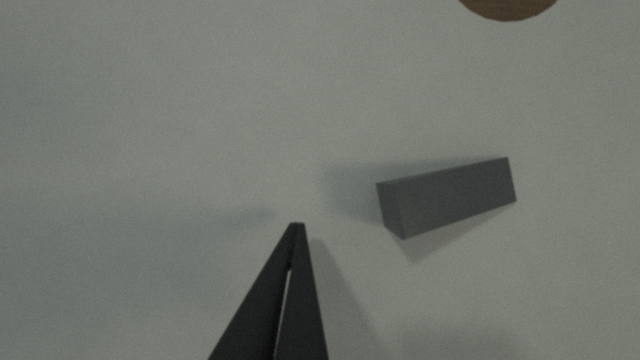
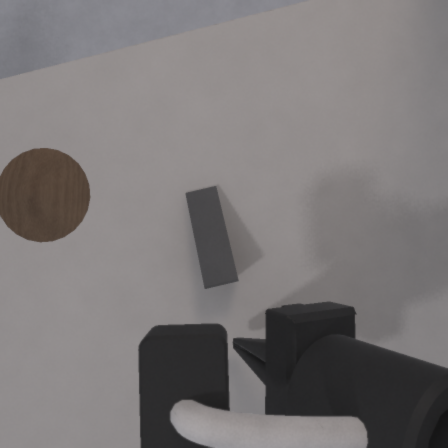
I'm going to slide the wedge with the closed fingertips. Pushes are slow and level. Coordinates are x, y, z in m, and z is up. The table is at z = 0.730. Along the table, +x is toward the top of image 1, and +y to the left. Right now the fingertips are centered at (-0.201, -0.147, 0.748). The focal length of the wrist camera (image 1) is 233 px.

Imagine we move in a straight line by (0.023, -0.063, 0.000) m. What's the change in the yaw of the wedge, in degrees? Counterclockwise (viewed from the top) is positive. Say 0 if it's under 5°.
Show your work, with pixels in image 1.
The push goes from (297, 225) to (411, 185).
In image 1, it goes mostly right.
The center of mass is at (434, 196). Projected to the push's height, it's at (440, 197).
The push's line passes above the center of mass.
Pushing right, above the center of mass, turns it clockwise.
Answer: -6
